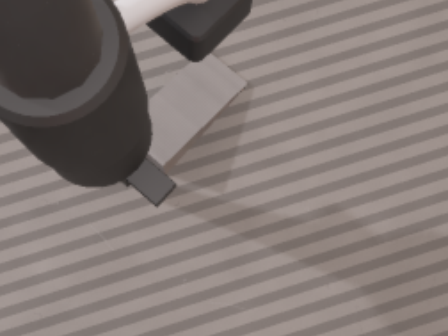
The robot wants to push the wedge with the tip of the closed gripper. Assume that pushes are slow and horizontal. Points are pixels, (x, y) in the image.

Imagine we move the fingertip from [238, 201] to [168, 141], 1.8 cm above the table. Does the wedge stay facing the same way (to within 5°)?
No.
